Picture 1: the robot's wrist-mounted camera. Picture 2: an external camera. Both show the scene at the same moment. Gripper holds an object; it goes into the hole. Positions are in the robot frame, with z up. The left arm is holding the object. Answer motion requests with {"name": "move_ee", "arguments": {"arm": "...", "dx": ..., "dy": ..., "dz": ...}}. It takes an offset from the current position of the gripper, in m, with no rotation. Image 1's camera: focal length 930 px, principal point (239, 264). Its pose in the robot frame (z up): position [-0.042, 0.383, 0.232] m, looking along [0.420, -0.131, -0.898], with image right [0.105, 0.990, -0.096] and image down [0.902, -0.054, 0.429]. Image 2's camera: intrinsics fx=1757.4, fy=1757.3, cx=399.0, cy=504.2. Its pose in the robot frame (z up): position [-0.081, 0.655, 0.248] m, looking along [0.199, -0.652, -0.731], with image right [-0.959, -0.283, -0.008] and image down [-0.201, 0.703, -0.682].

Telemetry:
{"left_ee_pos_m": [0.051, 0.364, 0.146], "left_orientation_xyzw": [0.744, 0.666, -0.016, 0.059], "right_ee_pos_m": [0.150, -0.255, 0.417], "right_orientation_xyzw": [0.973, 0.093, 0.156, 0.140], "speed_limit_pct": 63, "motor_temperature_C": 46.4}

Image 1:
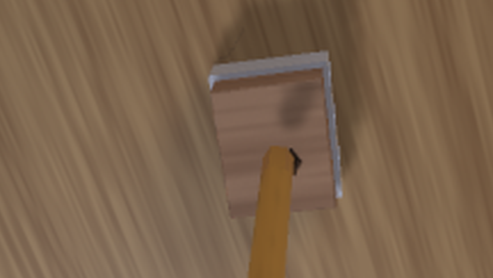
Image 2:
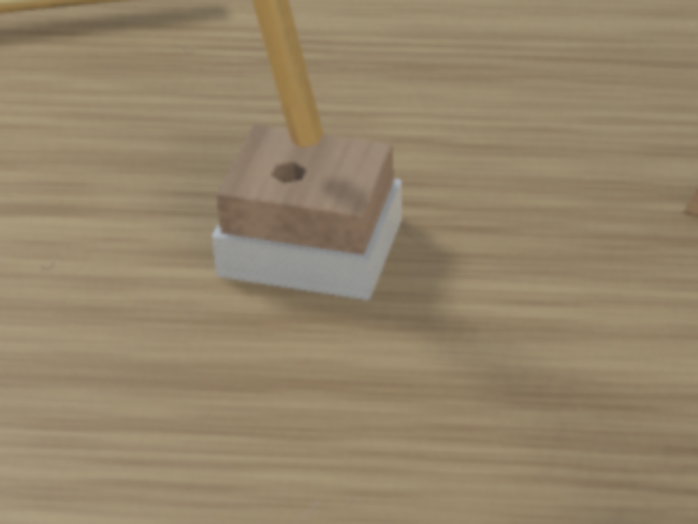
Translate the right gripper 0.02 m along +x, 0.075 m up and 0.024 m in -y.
{"name": "move_ee", "arguments": {"arm": "right", "dx": 0.020, "dy": -0.024, "dz": 0.075}}
